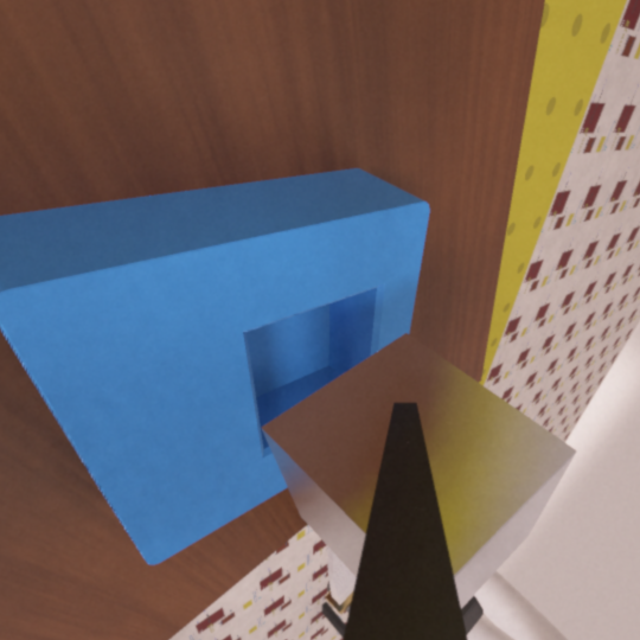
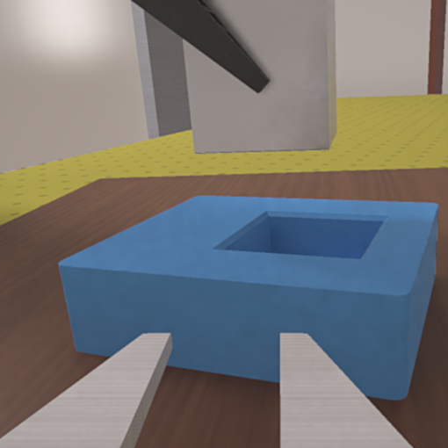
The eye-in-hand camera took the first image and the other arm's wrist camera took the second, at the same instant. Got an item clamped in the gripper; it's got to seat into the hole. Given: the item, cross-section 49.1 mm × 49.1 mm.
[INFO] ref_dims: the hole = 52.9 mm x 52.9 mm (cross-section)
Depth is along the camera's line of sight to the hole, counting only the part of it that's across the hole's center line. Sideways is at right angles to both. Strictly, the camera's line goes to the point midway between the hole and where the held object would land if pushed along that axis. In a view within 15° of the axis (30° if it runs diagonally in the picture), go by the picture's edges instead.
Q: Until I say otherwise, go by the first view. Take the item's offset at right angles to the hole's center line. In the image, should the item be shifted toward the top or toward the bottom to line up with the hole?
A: Toward the top
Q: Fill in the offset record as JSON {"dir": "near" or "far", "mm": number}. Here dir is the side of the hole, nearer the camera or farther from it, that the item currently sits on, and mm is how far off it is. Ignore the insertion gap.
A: {"dir": "near", "mm": 14.7}
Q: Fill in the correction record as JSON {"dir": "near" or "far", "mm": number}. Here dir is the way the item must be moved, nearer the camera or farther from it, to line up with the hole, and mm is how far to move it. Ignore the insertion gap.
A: {"dir": "far", "mm": 14.7}
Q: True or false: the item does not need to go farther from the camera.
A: False
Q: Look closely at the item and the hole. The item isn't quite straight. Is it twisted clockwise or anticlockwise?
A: anticlockwise
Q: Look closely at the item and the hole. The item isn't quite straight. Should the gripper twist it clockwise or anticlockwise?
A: clockwise
